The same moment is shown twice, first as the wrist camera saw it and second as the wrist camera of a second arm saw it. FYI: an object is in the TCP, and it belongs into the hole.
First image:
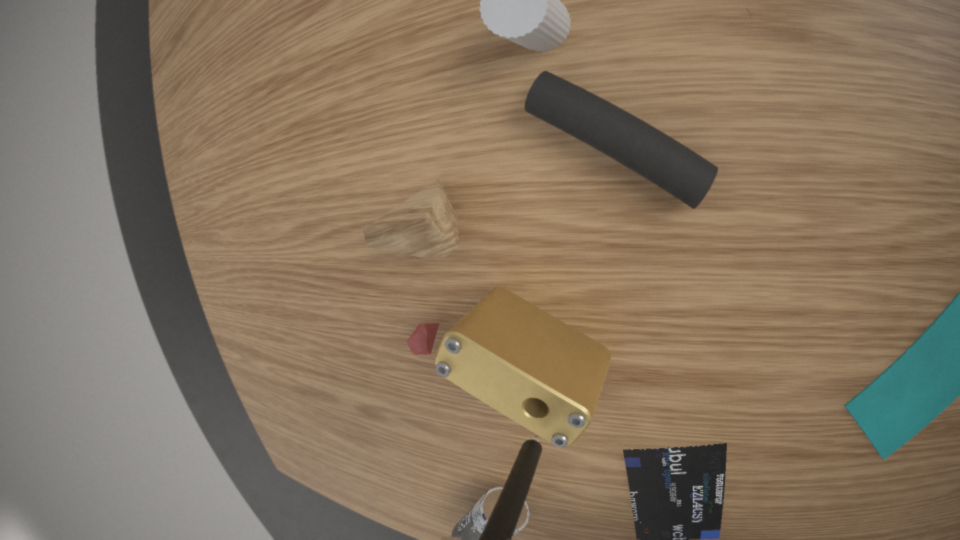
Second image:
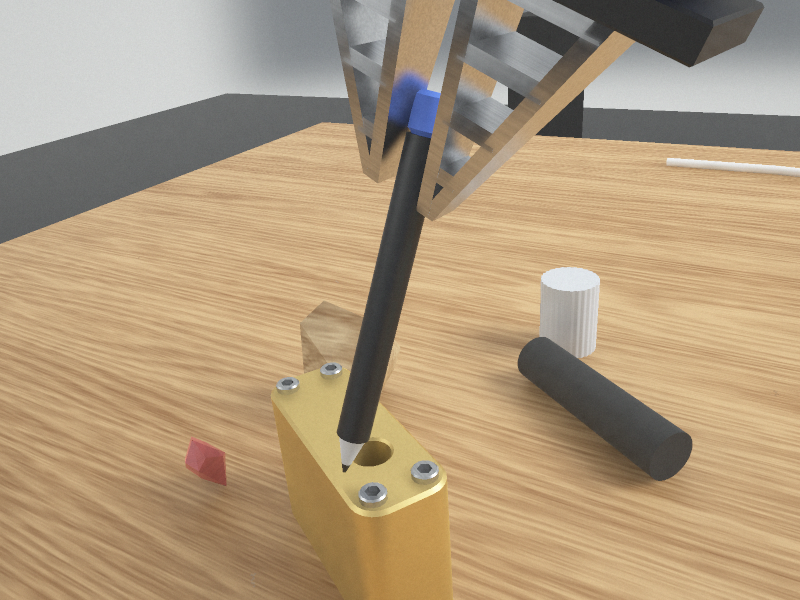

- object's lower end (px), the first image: (536, 436)
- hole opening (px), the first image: (535, 409)
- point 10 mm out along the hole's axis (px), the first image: (526, 426)
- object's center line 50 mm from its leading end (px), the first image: (505, 514)
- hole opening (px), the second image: (371, 451)
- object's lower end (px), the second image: (344, 471)
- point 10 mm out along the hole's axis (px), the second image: (367, 418)
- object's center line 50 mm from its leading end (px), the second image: (393, 266)
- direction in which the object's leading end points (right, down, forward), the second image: [-0.23, 0.93, 0.29]
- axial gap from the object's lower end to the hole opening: 3 mm
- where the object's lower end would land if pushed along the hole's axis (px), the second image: (345, 481)
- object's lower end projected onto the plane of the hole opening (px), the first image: (538, 431)
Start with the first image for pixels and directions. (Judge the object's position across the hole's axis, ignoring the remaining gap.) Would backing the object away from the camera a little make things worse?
Yes
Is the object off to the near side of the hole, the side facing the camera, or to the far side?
far
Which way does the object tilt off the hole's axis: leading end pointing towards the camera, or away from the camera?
away
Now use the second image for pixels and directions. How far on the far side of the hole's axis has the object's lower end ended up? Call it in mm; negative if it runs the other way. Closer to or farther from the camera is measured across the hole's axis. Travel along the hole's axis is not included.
-9
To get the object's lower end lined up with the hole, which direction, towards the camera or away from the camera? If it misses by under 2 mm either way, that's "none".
away
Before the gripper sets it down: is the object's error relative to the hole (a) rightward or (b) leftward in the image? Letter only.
b
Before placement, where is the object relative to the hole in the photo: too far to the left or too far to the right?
It's too far to the left.
